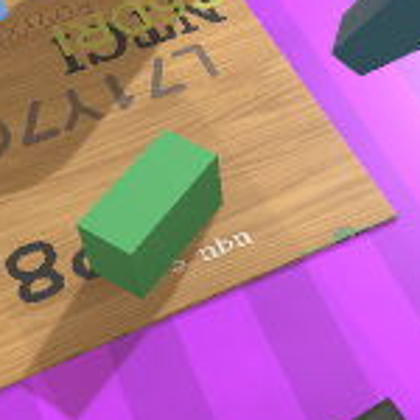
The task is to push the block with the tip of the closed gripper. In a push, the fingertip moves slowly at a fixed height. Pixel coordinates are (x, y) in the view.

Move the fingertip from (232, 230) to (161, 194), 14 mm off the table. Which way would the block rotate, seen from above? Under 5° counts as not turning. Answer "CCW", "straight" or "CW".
CCW

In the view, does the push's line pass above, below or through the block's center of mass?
Above it

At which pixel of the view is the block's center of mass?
(154, 212)
